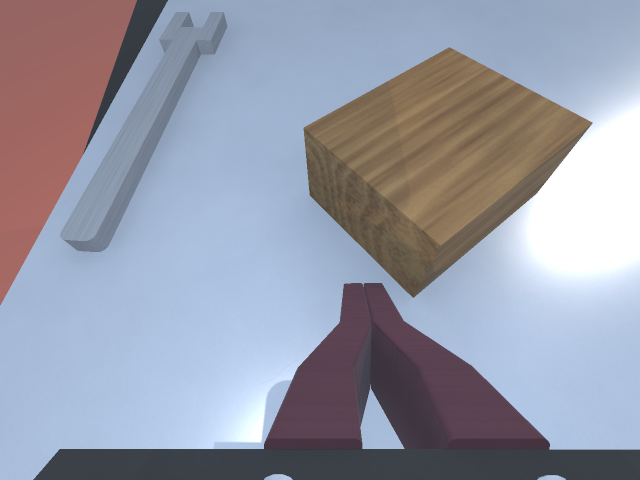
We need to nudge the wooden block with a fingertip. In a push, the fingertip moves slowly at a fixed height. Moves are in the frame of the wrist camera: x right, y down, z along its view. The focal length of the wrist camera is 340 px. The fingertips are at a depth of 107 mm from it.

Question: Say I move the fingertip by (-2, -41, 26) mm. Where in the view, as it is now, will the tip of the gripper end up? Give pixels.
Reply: (348, 193)

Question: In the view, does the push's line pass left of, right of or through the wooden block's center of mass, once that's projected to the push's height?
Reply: Left of it

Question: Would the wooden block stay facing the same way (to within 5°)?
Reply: No
